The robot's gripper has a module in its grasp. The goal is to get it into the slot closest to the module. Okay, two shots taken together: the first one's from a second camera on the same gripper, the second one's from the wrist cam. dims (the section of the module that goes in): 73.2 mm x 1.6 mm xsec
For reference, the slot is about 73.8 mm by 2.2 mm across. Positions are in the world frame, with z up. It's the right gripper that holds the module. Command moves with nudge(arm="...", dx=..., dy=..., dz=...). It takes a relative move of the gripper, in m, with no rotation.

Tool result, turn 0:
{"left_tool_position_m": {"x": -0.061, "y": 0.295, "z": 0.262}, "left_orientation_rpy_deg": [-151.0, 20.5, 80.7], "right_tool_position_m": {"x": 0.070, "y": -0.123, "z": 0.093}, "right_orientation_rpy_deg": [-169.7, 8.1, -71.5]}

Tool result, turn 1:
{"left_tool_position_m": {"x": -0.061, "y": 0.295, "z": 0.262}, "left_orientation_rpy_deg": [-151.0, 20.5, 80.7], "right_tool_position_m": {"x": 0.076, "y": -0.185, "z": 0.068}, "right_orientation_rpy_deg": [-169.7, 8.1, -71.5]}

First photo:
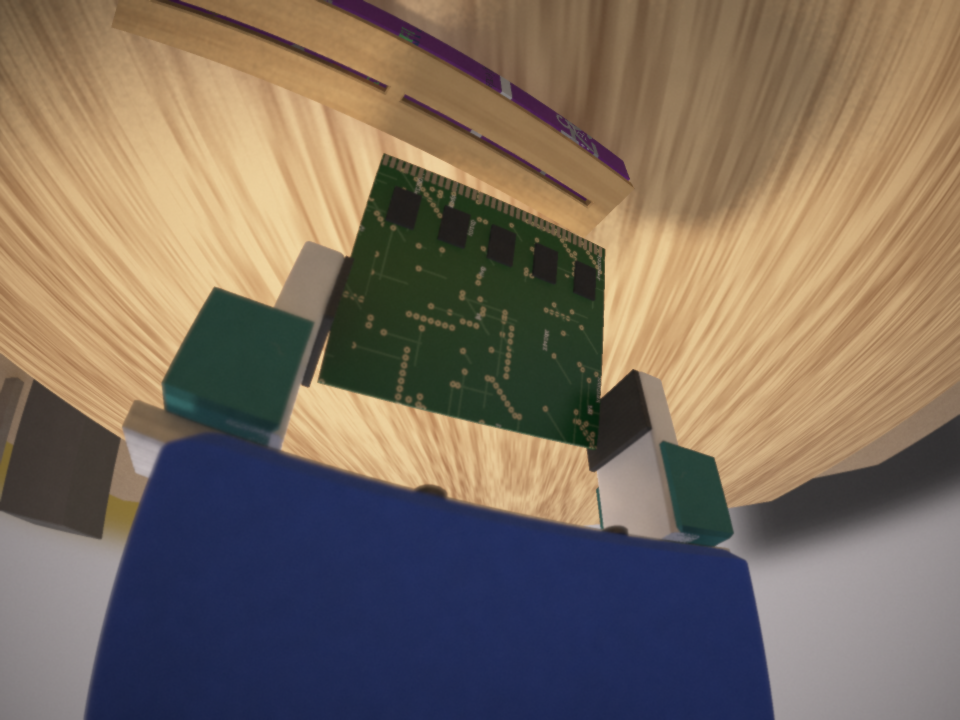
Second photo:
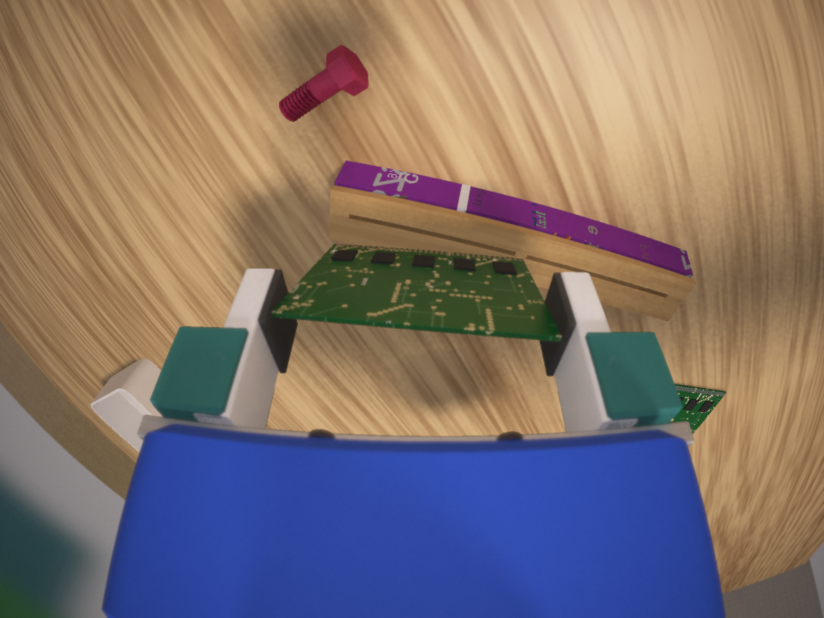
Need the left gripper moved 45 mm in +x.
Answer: nudge(arm="left", dx=0.045, dy=0.000, dz=0.000)
